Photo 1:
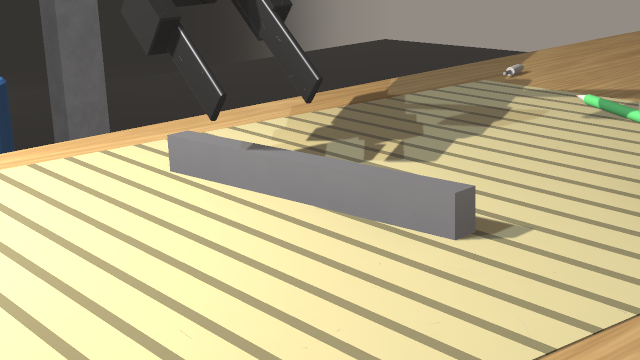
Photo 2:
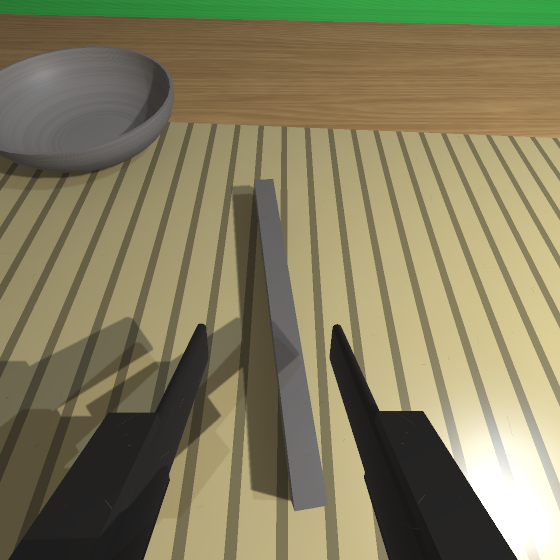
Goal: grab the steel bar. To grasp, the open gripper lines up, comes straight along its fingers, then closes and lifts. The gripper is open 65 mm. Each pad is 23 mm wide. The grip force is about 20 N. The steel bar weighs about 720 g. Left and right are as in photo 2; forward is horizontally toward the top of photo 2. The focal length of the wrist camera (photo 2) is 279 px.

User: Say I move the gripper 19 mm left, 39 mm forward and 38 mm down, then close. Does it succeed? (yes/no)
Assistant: no

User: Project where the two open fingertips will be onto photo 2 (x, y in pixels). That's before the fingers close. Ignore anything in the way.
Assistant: (198, 303) and (289, 303)
